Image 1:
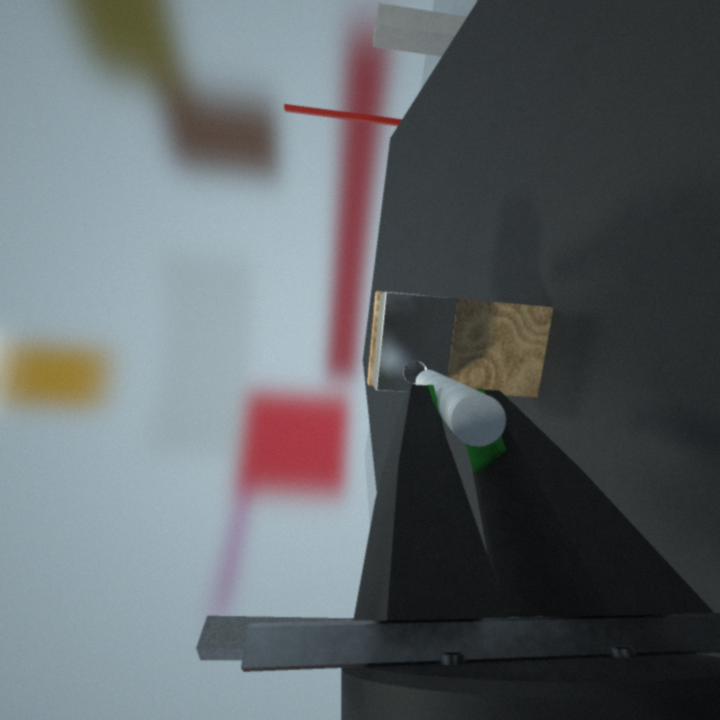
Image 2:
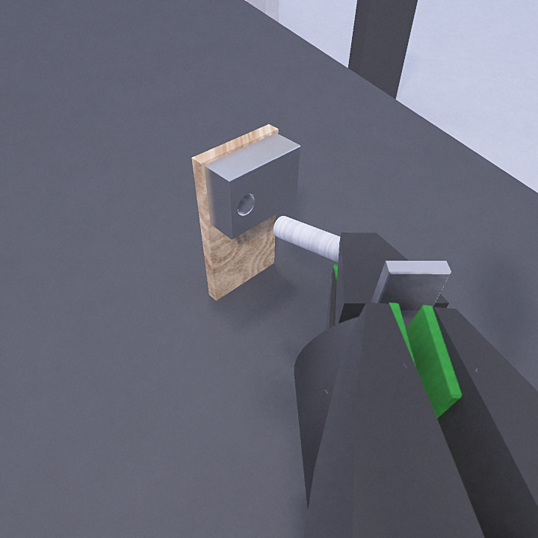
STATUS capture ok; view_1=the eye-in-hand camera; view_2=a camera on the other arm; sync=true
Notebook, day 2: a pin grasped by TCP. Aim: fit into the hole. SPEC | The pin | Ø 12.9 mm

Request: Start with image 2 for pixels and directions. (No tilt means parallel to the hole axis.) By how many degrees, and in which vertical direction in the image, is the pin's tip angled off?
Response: 9° down

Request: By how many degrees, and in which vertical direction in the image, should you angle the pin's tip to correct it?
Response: 9° up

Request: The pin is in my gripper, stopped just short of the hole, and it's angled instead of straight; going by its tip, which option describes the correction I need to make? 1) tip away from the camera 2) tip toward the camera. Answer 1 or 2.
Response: 2

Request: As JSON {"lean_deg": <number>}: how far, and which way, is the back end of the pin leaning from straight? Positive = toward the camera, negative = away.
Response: {"lean_deg": 4}
